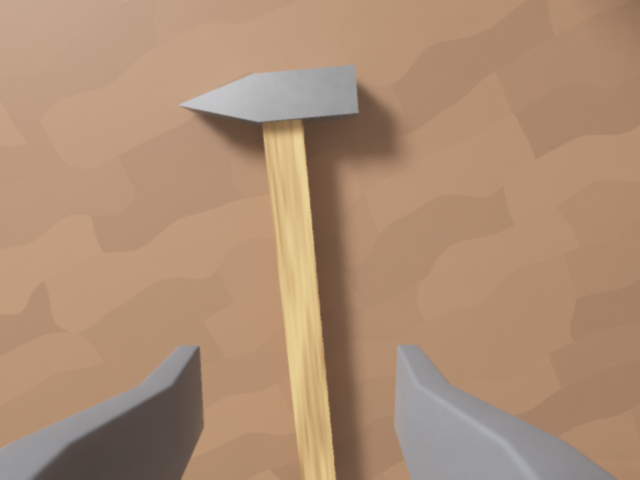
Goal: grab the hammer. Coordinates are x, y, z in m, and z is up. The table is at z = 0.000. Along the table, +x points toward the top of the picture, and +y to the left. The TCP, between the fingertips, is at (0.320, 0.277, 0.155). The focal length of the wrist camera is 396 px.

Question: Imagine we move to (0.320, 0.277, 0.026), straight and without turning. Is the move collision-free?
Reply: Yes

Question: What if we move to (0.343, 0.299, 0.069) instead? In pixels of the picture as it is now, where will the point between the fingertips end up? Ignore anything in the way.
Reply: (257, 235)

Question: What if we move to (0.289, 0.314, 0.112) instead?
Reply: (204, 401)

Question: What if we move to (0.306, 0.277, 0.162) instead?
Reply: (298, 457)

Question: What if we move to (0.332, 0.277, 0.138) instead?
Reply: (301, 313)
